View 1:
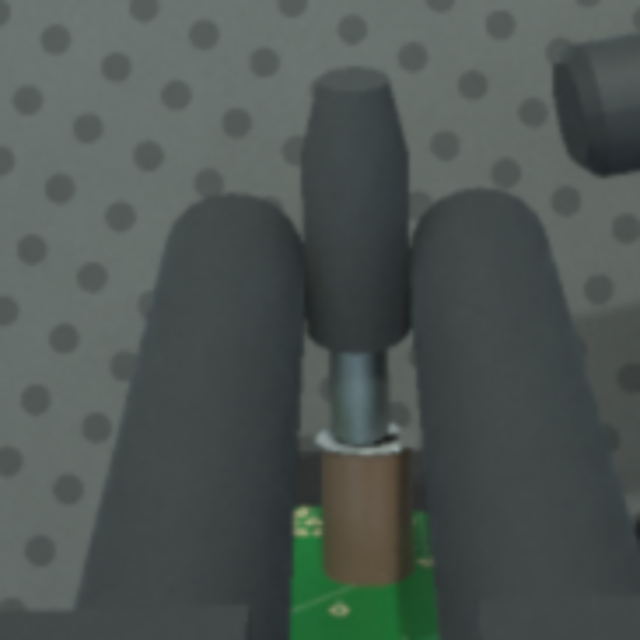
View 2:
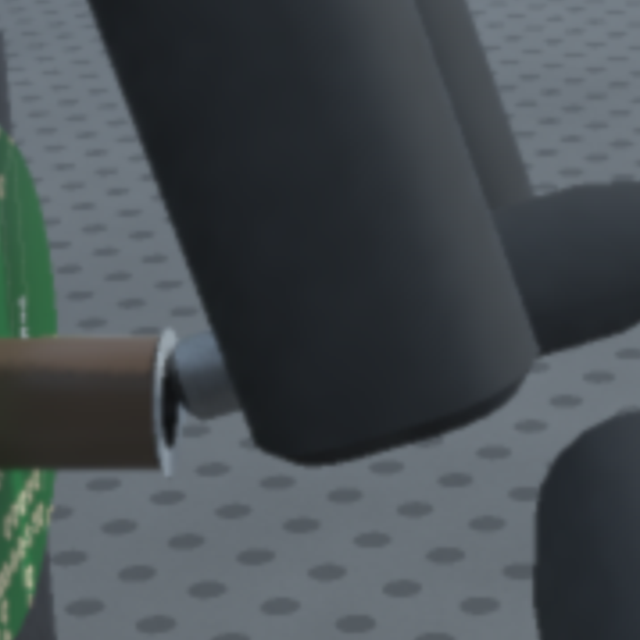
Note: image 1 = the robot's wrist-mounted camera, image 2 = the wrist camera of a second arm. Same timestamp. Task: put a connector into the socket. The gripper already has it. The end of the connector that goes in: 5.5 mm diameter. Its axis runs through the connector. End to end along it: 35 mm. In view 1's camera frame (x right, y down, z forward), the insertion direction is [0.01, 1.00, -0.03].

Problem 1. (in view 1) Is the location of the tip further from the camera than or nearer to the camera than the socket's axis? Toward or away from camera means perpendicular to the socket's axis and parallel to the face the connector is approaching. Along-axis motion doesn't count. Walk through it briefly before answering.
View 1: tip at (360,434), socket at (367,438)
View 2: tip at (180,383), socket at (169,402)
Let g be the gap along the axis, d the offset away from view 1's camera, and s the offset to the right in view 1
s ≈ -0.6 mm
In view 1 it looks 0.4 mm out along the axis: 0.96 g + 0.28 d = 0.4
In view 2 it looks -1.2 mm across the axis (down is positive): 0.94 d + 0.35 s = -1.2
Solving: g = 0.7 mm, d = -1.1 mm
Final answer: Nearer
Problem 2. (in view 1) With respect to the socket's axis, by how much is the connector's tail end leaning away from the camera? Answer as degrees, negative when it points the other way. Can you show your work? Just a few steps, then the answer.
If it were straight, the connector would be seen about 74° from end-on
It's seen about 57° from end-on
Its tail end leans 74 - 57 = 17° nearer to the camera, so its tip points further from the camera
Final answer: -17
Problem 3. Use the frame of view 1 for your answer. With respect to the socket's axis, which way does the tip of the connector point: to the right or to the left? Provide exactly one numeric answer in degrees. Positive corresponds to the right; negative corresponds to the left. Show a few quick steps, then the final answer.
Tip at (360,434)
30 mm back along its center line: (354,131)
If it were straight, that would be at (356,109)
The difference has a component of 2.7 px to the left
At about 11.05 px/mm, that's 2.7 / 11.05 = 0.2 mm
Its tail end leans asin(0.2 / 30) = 0° that way
Final answer: 0
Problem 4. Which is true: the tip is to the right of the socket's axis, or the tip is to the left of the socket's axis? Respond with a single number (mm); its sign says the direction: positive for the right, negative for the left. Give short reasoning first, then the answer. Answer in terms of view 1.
Tip at (360,434), socket at (367,438)
Gap along the axis ≈ 0.7 mm
Pushed straight in, it lands at (360,441)
Its miss has a component of 6.8 px to the left
Scale that way ≈ 10.75 px/mm
Offset = 6.8 / 10.75 = 0.6 mm
Final answer: -0.6
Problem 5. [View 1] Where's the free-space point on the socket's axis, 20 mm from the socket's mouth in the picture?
(364,223)
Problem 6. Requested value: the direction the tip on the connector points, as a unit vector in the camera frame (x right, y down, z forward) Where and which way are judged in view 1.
[0.02, 0.97, 0.25]
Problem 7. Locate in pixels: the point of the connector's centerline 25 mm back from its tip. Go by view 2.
(554,271)
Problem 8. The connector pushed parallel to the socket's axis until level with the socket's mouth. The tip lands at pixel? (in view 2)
(169,383)
